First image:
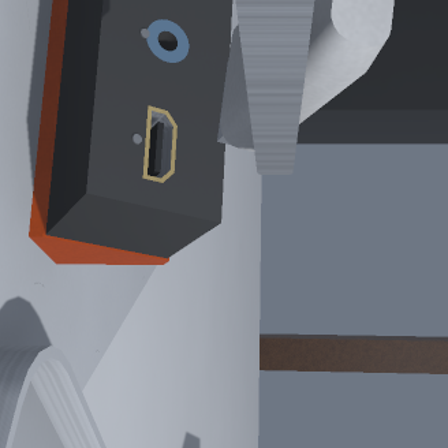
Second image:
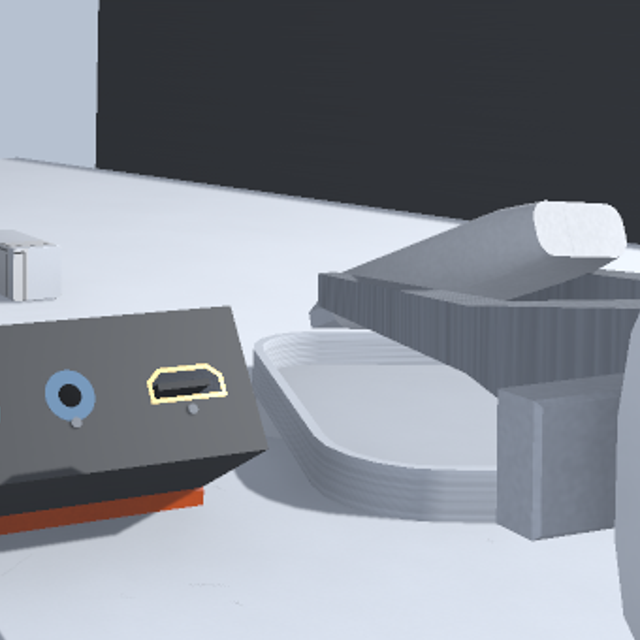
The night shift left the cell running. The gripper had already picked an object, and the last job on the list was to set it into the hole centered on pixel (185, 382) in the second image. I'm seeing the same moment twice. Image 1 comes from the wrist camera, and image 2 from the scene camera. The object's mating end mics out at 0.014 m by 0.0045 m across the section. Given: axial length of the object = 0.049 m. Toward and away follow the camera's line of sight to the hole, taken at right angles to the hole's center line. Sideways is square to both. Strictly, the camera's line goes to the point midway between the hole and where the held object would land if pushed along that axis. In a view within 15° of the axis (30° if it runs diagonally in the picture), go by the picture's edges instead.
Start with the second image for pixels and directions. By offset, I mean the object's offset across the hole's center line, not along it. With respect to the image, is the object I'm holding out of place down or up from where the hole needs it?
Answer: down

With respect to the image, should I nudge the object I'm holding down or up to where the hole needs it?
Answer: up

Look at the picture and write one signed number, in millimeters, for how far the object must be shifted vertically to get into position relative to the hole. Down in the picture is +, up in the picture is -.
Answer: -6.2 mm

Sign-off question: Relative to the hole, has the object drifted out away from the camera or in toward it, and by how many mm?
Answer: Out away from the camera, 7.2 mm

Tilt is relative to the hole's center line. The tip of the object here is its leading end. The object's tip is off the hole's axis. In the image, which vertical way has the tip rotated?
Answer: Up

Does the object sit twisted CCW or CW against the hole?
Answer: It sits twisted 2° CW.

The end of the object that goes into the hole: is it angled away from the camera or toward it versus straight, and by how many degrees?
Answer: Toward the camera, 3°

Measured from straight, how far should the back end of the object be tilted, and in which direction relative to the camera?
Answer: 3°, toward the camera
